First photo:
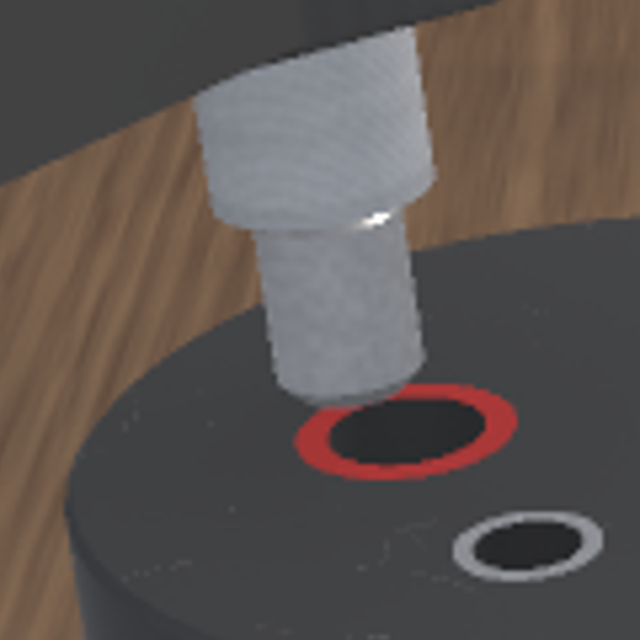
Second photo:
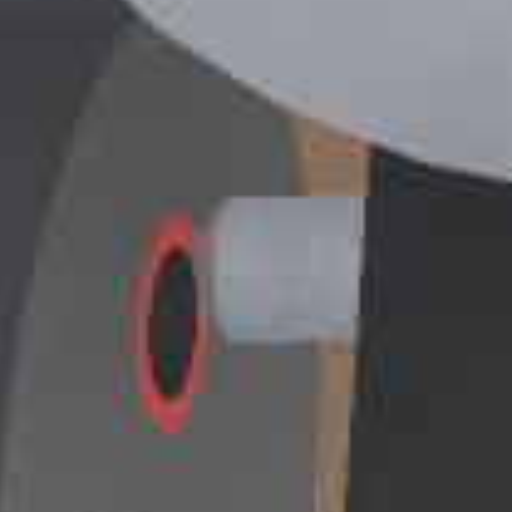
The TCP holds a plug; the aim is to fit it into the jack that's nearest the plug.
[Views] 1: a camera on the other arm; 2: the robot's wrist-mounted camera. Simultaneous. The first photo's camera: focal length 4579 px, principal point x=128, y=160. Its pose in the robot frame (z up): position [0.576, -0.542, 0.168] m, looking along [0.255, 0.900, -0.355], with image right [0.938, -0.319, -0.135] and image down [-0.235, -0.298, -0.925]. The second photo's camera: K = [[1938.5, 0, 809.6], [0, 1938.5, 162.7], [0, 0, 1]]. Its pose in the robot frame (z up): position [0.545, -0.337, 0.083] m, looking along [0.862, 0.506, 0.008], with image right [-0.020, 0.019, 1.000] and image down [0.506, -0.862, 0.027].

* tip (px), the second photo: x=210, y=271
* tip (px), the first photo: x=353, y=388
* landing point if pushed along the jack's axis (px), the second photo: x=172, y=270
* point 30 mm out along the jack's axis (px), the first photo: x=353, y=7
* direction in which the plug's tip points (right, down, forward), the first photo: [0.16, 0.94, 0.30]
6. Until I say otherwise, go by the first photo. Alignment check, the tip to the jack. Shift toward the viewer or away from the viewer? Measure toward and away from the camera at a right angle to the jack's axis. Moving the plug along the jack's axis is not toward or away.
toward
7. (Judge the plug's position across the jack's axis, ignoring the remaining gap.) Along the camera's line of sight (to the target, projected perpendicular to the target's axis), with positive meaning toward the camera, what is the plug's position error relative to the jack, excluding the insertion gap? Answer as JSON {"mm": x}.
{"mm": -2.0}
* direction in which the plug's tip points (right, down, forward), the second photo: [-1.00, 0.03, -0.04]
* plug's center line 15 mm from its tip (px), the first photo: x=320, y=177
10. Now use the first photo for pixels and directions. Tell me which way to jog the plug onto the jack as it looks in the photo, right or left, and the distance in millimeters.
Right, 3.1 millimeters
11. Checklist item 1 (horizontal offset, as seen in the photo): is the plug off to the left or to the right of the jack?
Left
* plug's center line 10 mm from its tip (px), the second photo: x=358, y=266
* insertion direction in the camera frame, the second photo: [-1.00, -0.03, -0.01]
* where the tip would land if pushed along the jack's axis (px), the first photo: x=358, y=424
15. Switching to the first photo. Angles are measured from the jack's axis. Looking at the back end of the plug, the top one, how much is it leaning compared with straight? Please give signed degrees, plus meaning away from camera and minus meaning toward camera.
+3°
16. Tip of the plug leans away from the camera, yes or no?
No
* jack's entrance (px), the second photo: x=173, y=323
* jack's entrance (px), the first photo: x=406, y=431
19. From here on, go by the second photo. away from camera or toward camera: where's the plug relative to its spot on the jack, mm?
toward camera, 0.8 mm
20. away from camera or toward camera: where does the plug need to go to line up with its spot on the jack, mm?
away from camera, 0.8 mm
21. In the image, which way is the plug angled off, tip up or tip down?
Tip down
